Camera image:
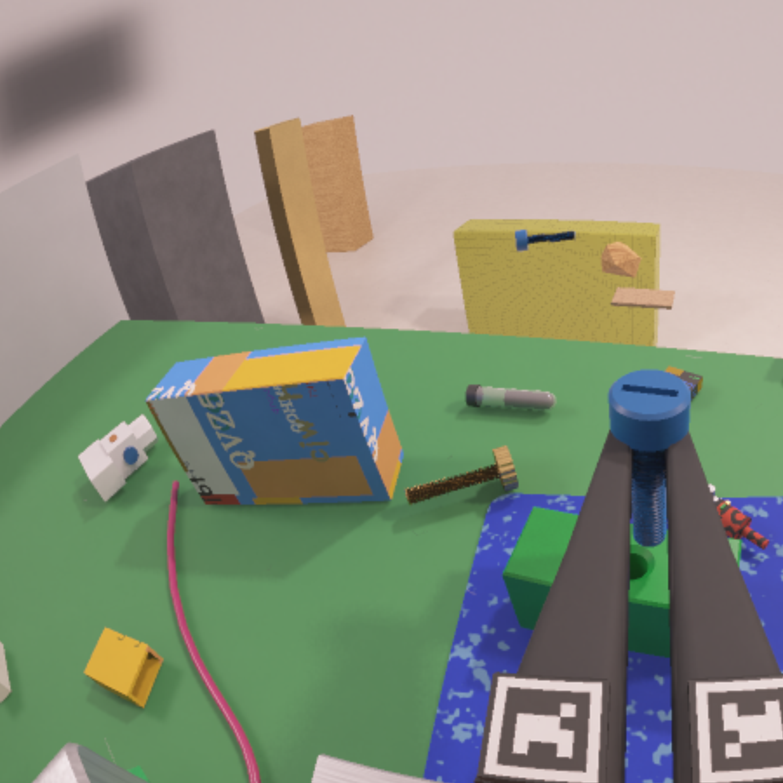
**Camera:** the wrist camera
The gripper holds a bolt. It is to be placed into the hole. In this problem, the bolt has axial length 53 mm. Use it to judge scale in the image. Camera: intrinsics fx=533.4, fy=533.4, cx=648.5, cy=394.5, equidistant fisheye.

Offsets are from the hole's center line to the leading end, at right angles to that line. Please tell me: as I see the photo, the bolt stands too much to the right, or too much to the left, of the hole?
Too much to the right
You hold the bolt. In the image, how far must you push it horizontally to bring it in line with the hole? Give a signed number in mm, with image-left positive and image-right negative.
+5.3 mm
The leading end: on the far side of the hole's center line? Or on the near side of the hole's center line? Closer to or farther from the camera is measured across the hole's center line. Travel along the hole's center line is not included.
Far side
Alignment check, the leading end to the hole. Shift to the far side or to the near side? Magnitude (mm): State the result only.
Near side, 2.7 mm
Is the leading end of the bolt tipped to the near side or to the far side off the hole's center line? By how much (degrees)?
Far side, 1 degree
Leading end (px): [649, 534]
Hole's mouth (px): [631, 562]
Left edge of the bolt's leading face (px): [633, 535]
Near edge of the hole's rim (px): [631, 576]
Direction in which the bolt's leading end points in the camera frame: [0.00, 0.80, 0.60]
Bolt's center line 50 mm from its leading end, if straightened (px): [652, 398]
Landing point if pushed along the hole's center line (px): [649, 555]
